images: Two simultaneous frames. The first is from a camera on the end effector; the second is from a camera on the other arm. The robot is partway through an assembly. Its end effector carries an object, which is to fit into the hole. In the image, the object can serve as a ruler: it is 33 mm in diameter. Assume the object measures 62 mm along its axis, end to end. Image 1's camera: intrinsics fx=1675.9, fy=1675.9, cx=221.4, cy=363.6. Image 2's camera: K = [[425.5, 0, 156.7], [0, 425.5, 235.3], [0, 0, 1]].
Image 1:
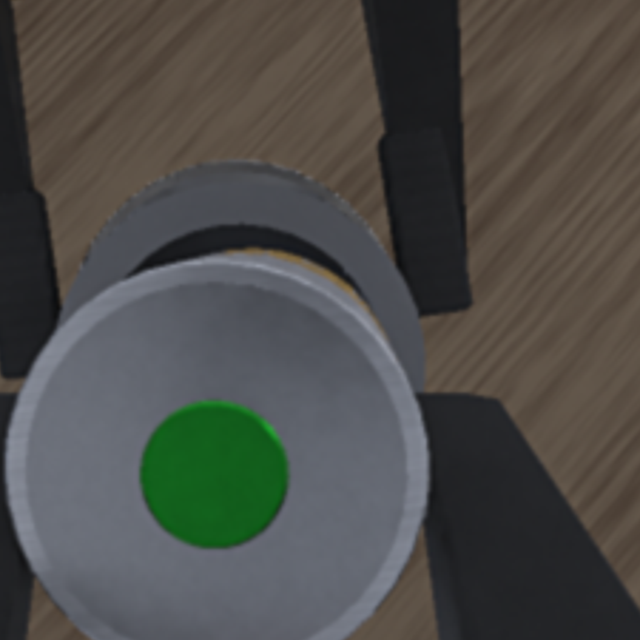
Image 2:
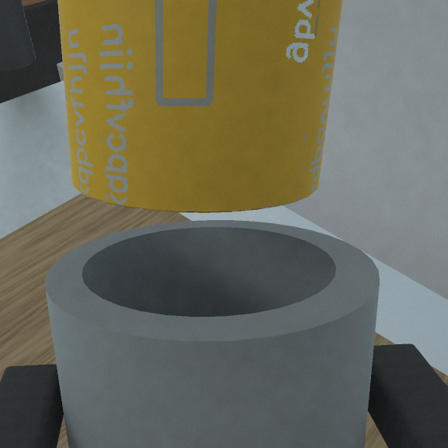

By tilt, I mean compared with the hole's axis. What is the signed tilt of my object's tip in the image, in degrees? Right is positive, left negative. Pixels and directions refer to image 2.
-3°
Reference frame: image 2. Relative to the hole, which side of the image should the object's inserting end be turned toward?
Right
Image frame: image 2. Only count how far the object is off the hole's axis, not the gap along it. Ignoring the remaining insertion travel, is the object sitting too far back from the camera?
Yes.
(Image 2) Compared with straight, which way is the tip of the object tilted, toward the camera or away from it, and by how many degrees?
Away from the camera, 4°
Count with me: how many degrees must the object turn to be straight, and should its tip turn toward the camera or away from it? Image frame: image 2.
4 degrees, toward the camera.
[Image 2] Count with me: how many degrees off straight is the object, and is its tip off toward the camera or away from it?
4 degrees, away from the camera.
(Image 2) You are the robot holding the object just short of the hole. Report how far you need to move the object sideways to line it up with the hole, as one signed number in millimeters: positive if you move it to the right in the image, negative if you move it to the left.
+1.3 mm
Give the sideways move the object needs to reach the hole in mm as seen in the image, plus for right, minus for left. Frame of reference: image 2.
+1.3 mm
